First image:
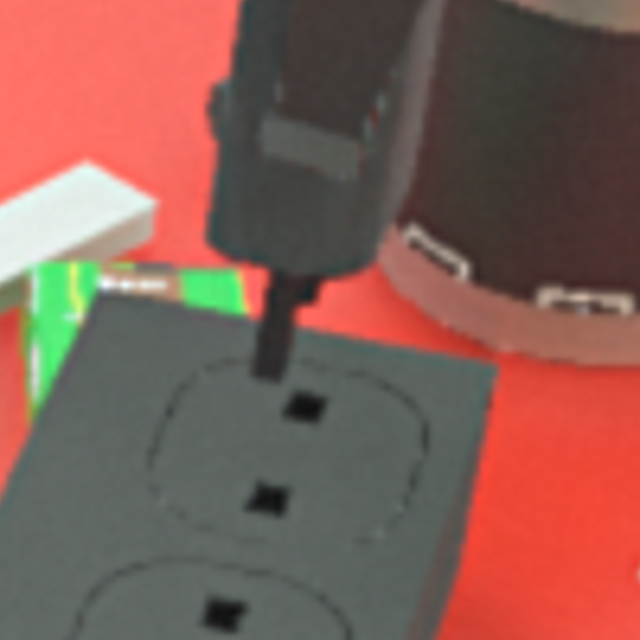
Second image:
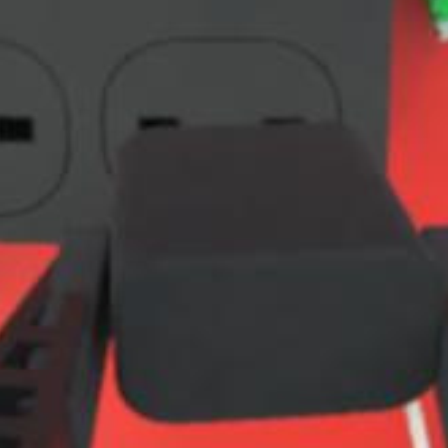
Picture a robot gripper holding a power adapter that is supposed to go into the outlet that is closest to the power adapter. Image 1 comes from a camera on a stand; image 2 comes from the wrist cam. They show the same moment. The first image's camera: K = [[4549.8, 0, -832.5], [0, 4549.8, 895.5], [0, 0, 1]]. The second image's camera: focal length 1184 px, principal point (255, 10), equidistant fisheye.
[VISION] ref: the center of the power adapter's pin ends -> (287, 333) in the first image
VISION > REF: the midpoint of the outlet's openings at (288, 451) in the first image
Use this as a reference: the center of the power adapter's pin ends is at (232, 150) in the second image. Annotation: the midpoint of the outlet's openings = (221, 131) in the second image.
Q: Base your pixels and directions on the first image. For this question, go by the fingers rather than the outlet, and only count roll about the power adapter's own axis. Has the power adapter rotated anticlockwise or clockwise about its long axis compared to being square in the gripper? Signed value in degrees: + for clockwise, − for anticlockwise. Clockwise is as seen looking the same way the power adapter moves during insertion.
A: 0.0
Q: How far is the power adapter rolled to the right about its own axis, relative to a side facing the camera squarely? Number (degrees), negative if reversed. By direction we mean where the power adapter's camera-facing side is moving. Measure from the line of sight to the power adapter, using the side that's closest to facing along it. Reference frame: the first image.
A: -7.3
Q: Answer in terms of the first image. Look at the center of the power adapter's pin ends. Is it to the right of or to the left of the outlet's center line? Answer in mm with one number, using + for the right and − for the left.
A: -2.5
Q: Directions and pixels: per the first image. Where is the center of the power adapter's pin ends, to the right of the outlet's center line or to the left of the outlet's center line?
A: Left
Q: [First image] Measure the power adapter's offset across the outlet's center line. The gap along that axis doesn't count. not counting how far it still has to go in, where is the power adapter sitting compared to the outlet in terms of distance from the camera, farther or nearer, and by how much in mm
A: farther, 2.7 mm
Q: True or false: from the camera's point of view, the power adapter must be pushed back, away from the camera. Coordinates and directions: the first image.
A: False
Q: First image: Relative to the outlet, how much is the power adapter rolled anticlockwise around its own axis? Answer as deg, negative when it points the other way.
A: 0.0
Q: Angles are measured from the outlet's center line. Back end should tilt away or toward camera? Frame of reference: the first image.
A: toward
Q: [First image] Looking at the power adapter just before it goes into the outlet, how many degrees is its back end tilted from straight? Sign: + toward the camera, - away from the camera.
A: -6.0°
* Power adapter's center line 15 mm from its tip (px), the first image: (304, 231)
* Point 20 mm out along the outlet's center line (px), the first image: (307, 327)
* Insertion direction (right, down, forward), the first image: [0.04, 0.75, 0.66]
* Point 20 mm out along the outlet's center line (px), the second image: (217, 173)
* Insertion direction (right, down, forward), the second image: [0.00, -0.24, 0.97]
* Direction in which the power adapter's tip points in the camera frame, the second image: [-0.11, -0.23, 0.97]
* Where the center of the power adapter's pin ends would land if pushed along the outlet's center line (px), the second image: (234, 116)
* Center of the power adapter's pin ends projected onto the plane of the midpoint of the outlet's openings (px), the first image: (271, 437)
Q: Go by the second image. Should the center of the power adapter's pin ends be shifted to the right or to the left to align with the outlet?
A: Left
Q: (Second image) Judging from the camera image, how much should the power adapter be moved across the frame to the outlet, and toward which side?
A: 2.2 mm toward the left
